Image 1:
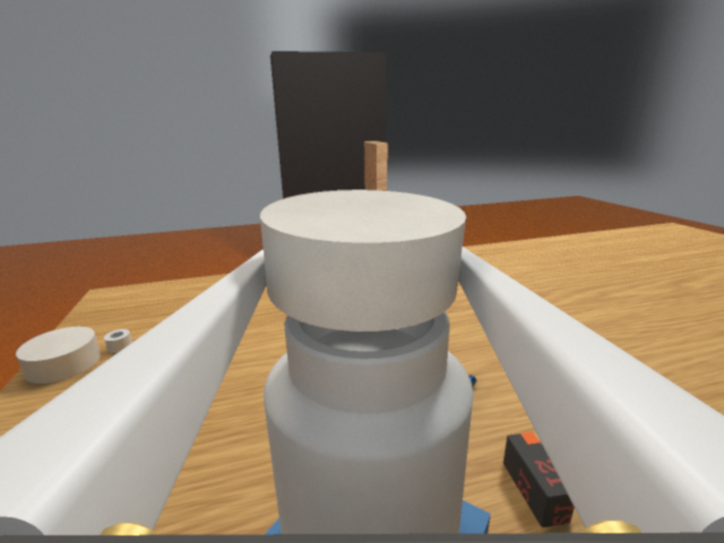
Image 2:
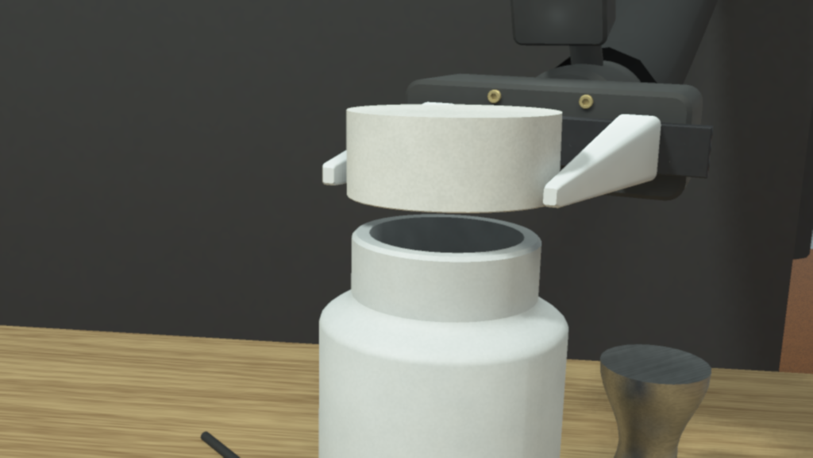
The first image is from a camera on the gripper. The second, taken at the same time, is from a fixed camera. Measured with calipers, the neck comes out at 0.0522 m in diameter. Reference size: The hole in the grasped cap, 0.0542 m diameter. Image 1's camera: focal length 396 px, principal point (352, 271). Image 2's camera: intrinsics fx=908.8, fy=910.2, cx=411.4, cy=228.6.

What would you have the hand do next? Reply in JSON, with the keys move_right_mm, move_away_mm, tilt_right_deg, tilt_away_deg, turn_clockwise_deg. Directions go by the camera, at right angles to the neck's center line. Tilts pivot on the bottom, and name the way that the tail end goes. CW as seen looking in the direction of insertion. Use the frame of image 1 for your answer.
{"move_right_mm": 1.3, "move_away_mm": -0.1, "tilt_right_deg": -2, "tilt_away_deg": 2, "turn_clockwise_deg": 0}
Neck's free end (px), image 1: (366, 314)
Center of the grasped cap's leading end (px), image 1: (361, 283)
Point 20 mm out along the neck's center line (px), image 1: (365, 255)
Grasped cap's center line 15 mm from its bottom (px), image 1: (362, 236)
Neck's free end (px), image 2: (446, 233)
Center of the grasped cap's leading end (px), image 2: (452, 195)
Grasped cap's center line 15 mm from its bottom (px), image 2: (453, 140)
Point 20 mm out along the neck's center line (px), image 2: (449, 161)
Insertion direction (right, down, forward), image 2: [-0.03, 0.97, 0.23]
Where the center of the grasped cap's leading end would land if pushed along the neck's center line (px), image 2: (451, 234)
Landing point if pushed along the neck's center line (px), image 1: (362, 314)
